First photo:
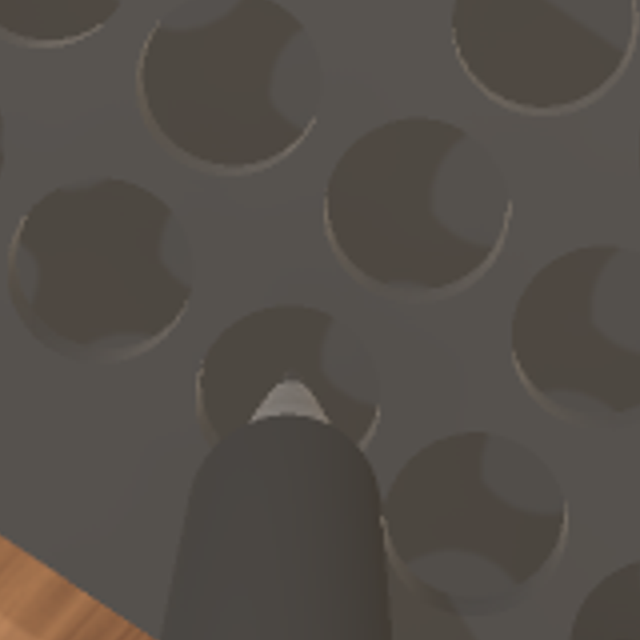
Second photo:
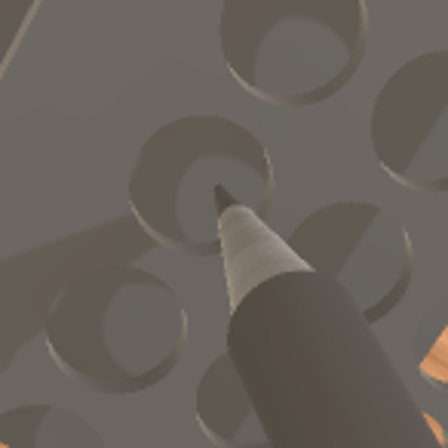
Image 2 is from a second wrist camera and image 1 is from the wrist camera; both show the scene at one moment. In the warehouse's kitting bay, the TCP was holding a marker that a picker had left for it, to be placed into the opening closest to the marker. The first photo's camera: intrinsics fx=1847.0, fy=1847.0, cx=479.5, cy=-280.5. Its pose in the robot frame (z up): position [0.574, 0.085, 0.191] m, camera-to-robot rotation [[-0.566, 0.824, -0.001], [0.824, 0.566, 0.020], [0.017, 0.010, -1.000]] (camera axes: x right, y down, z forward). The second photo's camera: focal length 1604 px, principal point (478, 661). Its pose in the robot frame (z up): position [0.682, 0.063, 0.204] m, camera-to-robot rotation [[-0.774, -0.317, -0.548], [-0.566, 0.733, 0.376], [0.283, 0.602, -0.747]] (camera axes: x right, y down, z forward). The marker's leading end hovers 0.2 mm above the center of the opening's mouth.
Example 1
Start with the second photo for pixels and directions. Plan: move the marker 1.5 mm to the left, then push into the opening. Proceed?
No. Swing the marker's tail end 3 degrees to the left and 5 degrees toward the viewer, pivoting on its leading end. Then make that move, and guide it straight in.
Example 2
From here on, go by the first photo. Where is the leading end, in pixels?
(292, 378)
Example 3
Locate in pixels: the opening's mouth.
(288, 397)
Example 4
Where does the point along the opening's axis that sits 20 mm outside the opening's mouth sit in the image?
(263, 505)
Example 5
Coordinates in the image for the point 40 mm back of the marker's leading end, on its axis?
(280, 577)
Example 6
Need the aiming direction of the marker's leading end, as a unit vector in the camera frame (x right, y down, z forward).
[-0.08, 0.06, 0.99]
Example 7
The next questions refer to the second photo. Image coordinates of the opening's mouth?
(202, 187)
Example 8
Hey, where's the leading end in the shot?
(219, 190)
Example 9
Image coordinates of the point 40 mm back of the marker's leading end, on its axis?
(326, 393)
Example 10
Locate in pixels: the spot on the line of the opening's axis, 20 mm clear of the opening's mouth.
(235, 268)
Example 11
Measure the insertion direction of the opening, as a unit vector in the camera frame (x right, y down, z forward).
[-0.28, -0.60, 0.75]
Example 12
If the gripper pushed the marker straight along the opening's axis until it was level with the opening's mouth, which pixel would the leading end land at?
(219, 189)
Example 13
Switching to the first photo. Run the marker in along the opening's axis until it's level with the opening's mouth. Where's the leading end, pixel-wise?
(292, 377)
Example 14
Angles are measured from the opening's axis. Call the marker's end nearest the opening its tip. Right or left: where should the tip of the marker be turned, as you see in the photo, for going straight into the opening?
right
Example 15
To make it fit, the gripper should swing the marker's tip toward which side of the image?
Right
